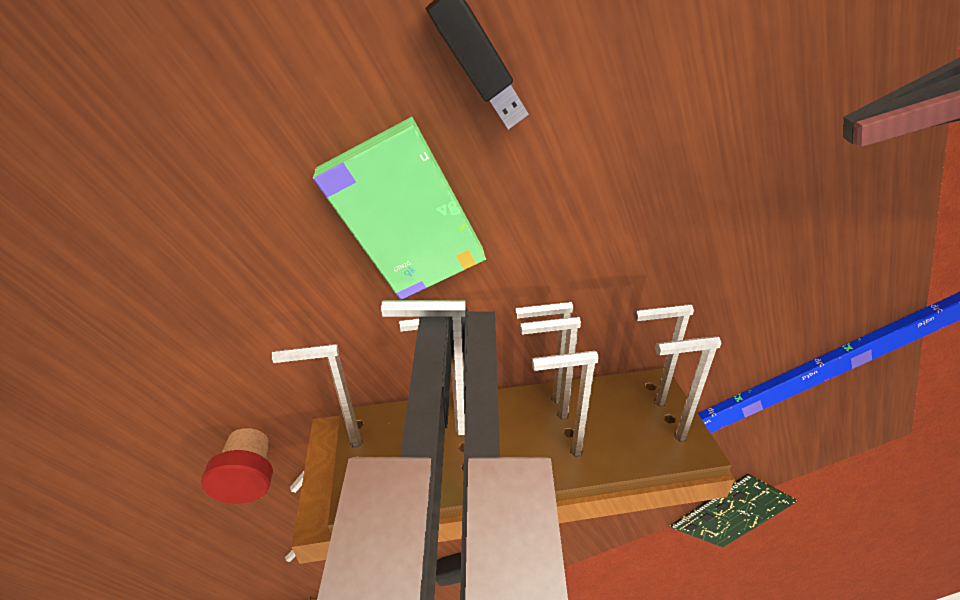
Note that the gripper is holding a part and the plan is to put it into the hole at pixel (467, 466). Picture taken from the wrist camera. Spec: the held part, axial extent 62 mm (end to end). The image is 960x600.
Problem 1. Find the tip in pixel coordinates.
[461, 430]

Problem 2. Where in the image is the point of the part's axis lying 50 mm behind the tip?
[457, 333]

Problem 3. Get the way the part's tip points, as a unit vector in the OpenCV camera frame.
[0.00, 0.75, 0.66]

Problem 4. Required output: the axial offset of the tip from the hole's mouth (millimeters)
34 mm

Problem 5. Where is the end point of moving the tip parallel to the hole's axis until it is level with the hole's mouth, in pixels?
[465, 484]

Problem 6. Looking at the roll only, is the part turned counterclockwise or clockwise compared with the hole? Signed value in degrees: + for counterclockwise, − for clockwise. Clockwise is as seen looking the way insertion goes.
-8.4

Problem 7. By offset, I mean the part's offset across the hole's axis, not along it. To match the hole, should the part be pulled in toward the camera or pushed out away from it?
Pushed out

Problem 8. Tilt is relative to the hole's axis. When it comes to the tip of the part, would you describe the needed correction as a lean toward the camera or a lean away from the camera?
Toward

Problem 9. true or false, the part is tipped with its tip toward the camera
false

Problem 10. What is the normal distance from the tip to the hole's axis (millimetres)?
8 mm
